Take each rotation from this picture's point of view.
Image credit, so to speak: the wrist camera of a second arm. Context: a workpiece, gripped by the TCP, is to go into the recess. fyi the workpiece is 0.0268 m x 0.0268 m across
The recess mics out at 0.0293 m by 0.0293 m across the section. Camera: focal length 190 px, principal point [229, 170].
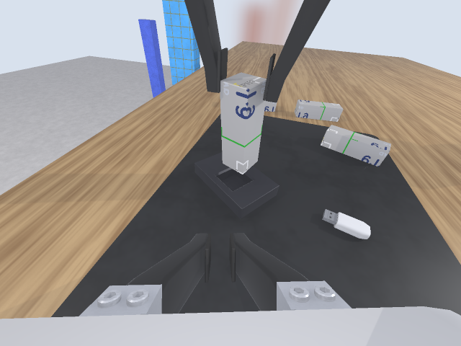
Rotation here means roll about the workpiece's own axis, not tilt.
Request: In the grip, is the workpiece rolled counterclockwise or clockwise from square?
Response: clockwise
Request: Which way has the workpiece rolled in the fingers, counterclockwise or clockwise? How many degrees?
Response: 23° clockwise
